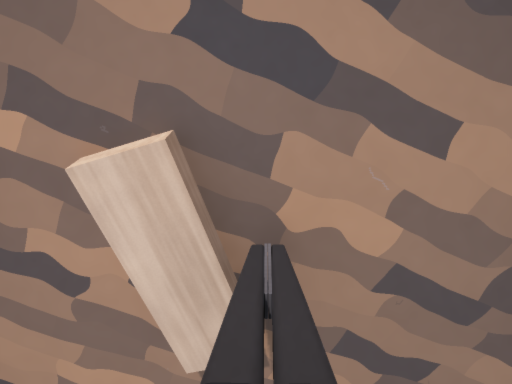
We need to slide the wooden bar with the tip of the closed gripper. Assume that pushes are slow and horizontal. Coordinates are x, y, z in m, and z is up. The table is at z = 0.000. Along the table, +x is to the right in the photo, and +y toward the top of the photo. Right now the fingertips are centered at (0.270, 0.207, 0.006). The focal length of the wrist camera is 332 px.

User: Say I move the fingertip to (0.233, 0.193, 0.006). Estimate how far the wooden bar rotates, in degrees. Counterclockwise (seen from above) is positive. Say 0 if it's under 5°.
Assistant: -17
